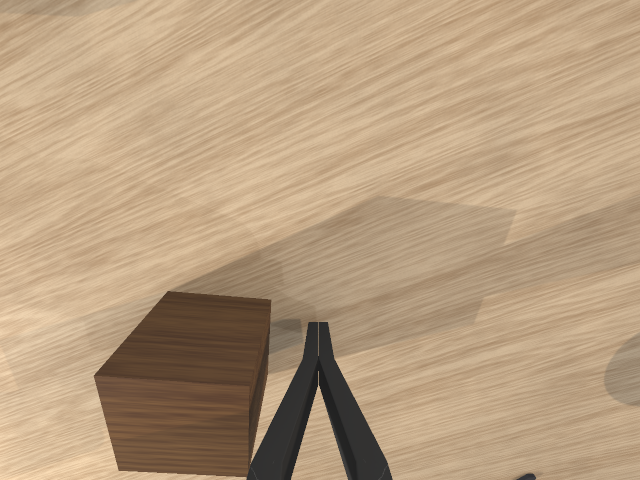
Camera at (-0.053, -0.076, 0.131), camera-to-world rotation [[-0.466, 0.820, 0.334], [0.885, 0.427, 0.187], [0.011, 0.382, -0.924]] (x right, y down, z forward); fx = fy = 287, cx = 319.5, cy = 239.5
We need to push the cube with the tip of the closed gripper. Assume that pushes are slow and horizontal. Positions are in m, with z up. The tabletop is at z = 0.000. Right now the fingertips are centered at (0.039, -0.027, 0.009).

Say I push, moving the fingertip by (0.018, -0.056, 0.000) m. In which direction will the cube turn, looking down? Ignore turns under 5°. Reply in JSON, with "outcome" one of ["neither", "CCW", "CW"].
{"outcome": "CCW"}

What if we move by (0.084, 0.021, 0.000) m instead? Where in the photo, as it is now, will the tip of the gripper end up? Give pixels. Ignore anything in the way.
(286, 439)

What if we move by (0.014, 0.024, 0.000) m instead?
(343, 367)

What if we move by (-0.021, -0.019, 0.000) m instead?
(303, 291)

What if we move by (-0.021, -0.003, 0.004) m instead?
(332, 308)

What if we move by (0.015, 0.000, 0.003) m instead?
(305, 357)
